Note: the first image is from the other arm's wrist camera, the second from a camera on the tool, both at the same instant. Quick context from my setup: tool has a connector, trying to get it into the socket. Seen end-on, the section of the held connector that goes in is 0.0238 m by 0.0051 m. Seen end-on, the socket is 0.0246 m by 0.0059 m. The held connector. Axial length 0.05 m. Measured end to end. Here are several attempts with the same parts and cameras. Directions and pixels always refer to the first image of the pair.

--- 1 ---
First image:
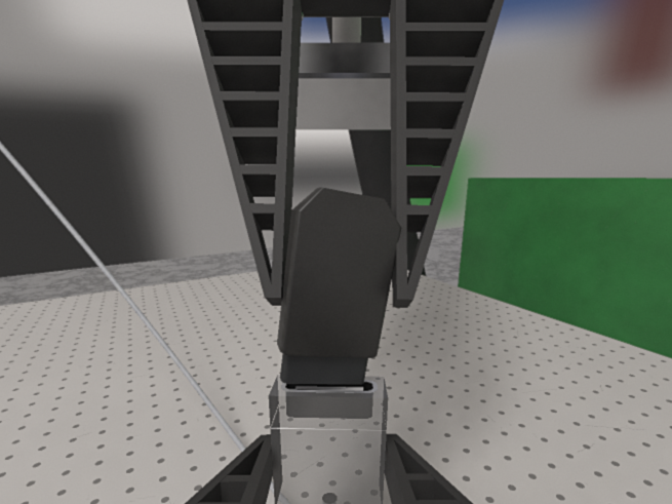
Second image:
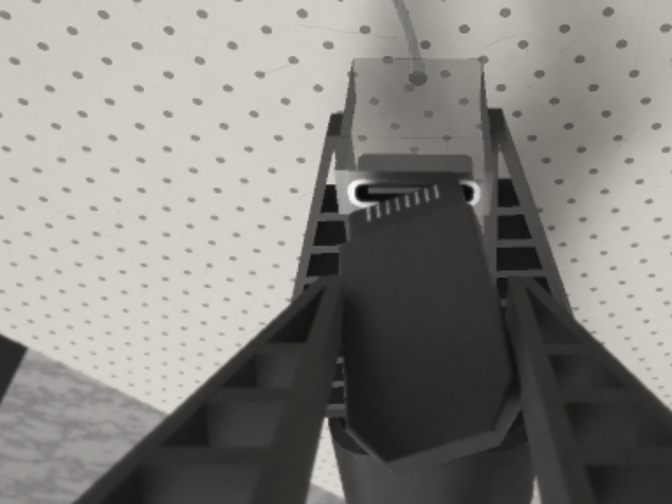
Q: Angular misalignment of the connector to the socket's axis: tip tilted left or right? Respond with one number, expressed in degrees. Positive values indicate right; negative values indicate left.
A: -8

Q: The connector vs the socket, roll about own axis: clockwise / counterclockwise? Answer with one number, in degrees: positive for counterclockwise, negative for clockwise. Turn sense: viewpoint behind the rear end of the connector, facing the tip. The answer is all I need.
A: 18

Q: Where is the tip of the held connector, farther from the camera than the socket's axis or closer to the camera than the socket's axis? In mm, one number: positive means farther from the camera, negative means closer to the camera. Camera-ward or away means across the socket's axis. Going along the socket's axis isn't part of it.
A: -0.5

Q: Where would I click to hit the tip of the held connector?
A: (322, 380)

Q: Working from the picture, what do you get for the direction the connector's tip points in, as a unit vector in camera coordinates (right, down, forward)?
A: [-0.15, 0.95, 0.27]

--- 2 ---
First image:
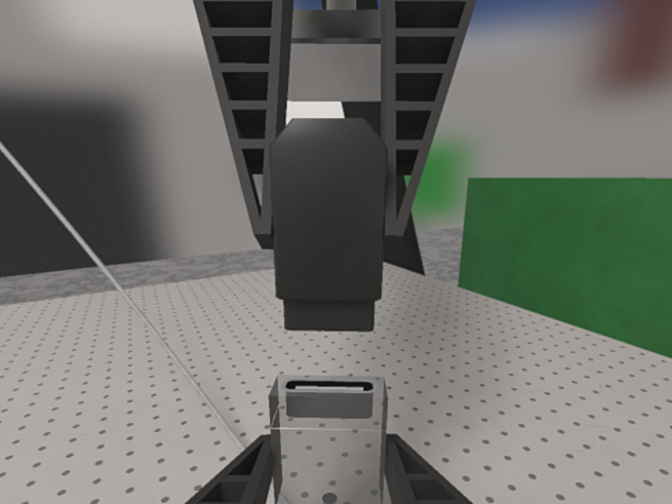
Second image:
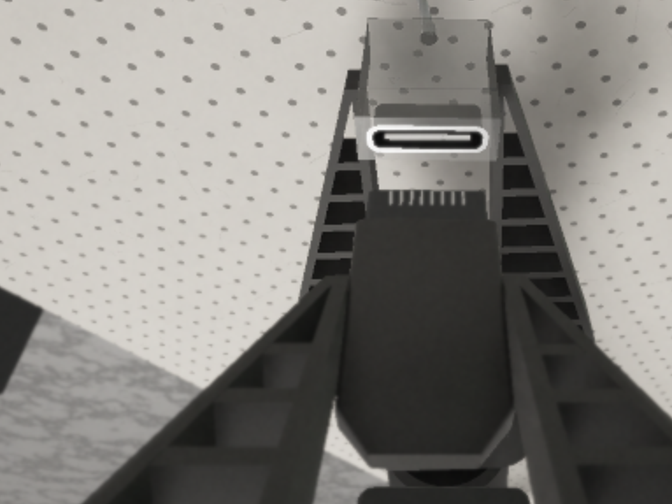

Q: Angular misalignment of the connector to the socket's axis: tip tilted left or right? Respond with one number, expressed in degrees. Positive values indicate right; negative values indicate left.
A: 0

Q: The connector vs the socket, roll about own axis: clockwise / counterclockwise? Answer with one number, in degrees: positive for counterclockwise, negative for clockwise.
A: 0

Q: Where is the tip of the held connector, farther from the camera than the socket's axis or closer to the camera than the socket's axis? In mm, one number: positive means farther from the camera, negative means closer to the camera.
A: 0.0

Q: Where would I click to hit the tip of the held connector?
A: (329, 328)

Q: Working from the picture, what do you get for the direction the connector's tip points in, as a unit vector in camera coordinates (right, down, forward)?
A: [-0.01, 0.95, 0.31]

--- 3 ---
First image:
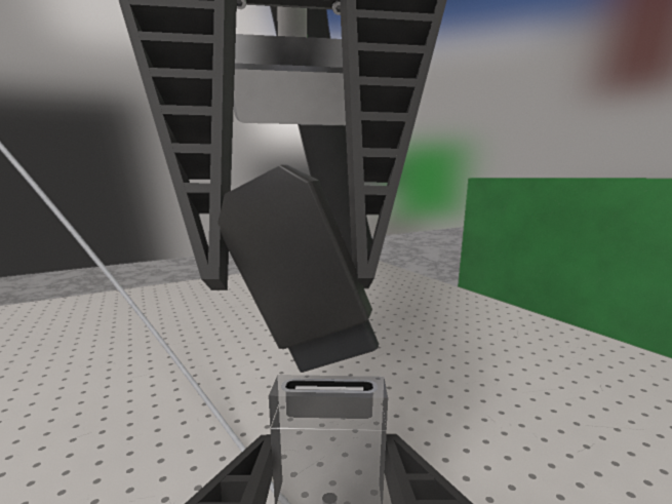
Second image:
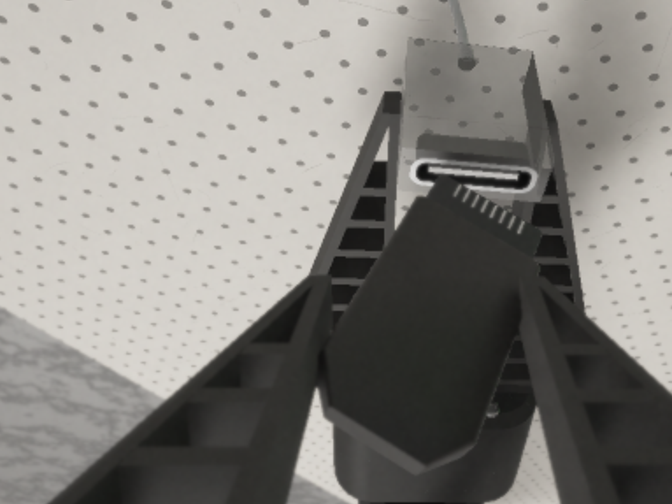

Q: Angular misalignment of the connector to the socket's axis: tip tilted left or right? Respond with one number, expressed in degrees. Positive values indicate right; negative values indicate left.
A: 24

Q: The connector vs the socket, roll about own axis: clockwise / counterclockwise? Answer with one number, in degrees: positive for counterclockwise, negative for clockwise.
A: -12

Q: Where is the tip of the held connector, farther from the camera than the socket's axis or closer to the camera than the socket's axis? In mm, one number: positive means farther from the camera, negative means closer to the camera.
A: -0.2

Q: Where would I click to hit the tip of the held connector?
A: (338, 358)

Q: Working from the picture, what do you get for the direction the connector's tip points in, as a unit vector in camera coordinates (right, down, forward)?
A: [0.39, 0.88, 0.27]
